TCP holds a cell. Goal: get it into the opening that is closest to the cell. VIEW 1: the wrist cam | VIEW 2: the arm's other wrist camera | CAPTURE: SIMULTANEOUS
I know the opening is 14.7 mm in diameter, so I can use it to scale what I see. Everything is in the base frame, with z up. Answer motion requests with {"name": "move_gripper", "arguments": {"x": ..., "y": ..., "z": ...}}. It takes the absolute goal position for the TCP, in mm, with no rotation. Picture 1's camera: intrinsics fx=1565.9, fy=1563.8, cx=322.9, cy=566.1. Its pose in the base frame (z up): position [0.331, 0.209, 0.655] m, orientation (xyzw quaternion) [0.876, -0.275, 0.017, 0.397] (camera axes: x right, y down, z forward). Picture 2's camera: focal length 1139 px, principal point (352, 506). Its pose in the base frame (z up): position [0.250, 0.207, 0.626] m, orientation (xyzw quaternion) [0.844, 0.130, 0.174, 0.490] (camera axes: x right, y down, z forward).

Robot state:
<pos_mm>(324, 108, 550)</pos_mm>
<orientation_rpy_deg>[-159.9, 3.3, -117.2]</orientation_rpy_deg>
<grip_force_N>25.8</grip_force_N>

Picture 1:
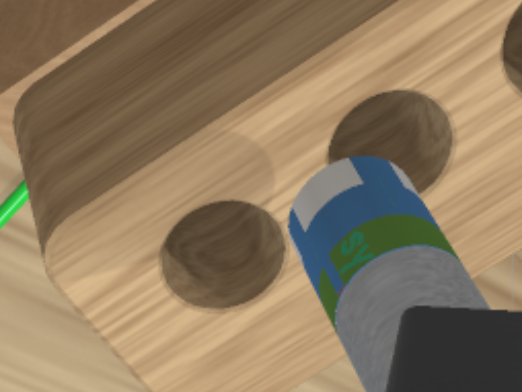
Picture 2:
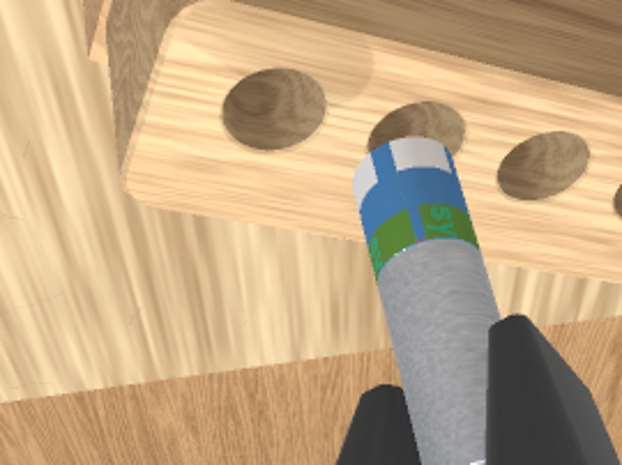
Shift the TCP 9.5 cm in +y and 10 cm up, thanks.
{"name": "move_gripper", "arguments": {"x": 324, "y": 203, "z": 650}}
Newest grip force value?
25.8 N
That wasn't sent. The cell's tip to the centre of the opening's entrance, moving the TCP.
{"name": "move_gripper", "arguments": {"x": 331, "y": 104, "z": 539}}
